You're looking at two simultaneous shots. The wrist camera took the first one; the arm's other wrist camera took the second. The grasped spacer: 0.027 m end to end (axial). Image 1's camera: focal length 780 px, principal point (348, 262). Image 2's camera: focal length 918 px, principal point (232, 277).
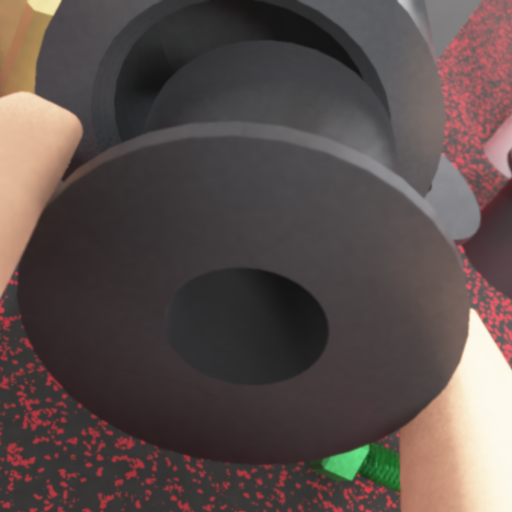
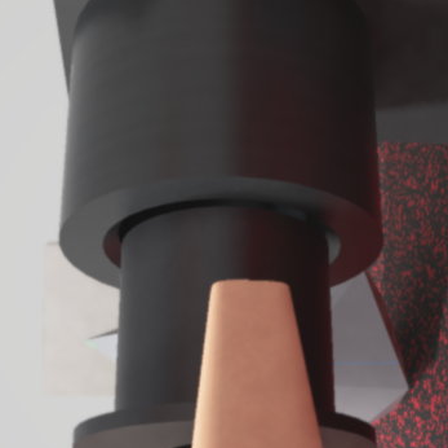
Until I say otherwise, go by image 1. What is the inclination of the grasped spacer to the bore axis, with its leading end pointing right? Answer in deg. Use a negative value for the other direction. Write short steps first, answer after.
Leading end at (271, 159)
20 mm back along its center line: (255, 274)
If it were straight, that would be at (255, 274)
The difference has a component of 0.0 px right
At about 10.89 px/mm, that's 0.0 / 10.89 = 0.0 mm
Its back end leans asin(0.0 / 20) = 0° that way
Answer: 0
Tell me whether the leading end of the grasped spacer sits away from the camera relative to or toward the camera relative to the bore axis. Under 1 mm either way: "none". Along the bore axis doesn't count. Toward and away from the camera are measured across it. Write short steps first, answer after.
Image 1: leading end at (271, 159), bore at (242, 133)
Image 2: leading end at (225, 250), bore at (221, 250)
Let g be the gap along the axis, d the offset away from image 1's camera, and s the offset to the right in image 1
s ≈ 3.6 mm
In image 1 it looks 2.1 mm out along the axis: 0.51 g + 0.86 d - 0.03 s = 2.1
In image 2 it looks 0.0 mm out along the axis: 0.92 g - 0.1 d - 0.37 s = 0.0
Solving: g = 1.6 mm, d = 1.6 mm
Answer: away
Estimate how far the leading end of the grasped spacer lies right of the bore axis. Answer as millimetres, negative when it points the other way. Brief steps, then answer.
Leading end at (271, 159), bore at (242, 133)
Gap along the axis ≈ 1.7 mm
Pushed straight in, it lands at (272, 151)
Its miss has a component of 32.5 px right
Scale that way ≈ 8.94 px/mm
Offset = 32.5 / 8.94 = 3.6 mm
Answer: 3.6
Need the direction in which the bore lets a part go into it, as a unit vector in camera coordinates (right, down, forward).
[0.00, -0.64, 0.77]
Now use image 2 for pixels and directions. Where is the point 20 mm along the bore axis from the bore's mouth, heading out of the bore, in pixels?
(220, 389)
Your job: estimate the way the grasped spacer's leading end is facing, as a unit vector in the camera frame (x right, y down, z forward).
[0.00, -0.93, 0.36]
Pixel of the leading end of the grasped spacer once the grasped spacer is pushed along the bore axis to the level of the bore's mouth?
(225, 239)
